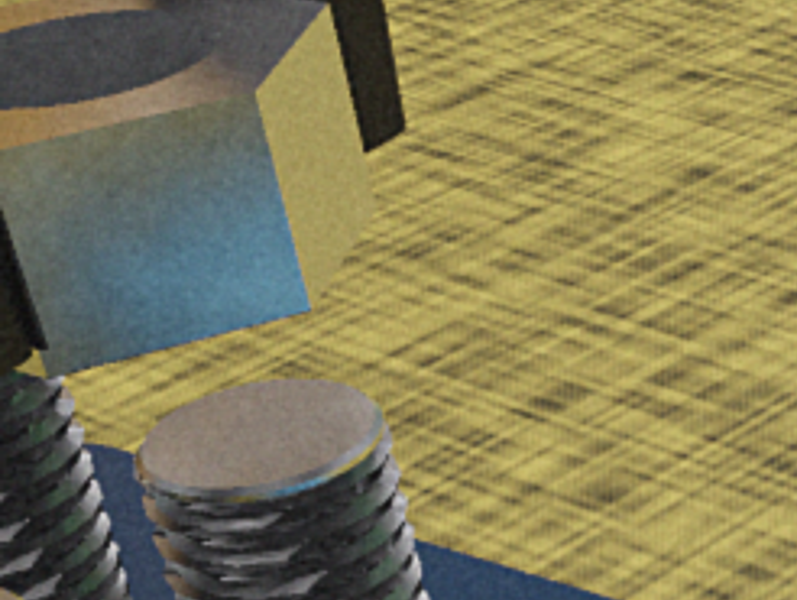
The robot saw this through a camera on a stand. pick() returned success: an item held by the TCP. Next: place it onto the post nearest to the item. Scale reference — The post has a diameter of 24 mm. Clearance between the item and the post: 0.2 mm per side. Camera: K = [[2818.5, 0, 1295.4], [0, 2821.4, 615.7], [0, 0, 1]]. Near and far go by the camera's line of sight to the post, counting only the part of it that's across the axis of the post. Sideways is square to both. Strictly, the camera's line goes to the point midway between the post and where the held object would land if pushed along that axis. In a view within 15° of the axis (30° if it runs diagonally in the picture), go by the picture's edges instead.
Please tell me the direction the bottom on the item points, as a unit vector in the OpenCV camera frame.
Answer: [0.05, 0.85, 0.52]
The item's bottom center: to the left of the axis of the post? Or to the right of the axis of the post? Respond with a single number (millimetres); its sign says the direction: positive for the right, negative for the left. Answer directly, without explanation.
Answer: -7
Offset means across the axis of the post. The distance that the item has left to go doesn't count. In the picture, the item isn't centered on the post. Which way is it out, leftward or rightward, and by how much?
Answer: Leftward, 7 mm
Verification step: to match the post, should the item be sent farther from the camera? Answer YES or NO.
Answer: YES
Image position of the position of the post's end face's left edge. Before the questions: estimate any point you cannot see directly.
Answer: (140, 457)
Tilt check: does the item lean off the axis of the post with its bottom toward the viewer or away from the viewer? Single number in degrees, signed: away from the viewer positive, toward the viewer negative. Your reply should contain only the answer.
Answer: -1.4
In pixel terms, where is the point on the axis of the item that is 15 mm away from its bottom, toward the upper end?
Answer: (91, 116)
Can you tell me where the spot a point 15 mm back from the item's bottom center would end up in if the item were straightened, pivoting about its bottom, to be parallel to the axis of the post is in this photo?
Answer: (92, 117)
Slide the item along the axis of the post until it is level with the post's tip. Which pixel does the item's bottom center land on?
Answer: (188, 458)
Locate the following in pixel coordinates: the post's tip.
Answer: (258, 431)
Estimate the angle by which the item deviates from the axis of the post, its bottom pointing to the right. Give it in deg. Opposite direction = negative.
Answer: 0.4
